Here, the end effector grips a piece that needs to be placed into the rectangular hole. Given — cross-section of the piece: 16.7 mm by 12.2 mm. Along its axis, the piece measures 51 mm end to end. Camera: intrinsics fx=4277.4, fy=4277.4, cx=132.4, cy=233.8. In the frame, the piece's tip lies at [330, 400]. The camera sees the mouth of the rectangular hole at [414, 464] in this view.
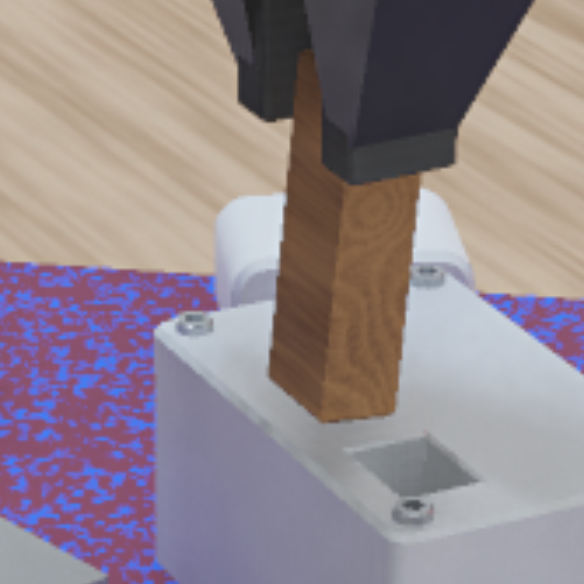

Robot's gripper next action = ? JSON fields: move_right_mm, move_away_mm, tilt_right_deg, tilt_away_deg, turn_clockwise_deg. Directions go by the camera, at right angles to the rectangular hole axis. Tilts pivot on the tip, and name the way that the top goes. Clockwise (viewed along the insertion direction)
{"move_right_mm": 12.2, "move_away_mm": -7.2, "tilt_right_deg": -5, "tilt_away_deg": -3, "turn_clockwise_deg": 0}
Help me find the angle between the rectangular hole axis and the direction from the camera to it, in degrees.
64
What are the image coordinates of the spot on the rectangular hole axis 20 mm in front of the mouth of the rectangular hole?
[416, 337]
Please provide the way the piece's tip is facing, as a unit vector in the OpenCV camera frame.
[-0.08, 0.93, 0.36]
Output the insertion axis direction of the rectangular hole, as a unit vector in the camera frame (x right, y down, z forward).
[0.01, 0.92, 0.39]
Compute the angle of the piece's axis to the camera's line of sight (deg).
67
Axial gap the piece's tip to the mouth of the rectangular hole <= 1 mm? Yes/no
no
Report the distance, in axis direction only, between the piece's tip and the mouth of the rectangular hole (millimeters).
7
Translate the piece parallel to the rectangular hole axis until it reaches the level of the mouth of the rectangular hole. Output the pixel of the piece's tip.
[329, 441]
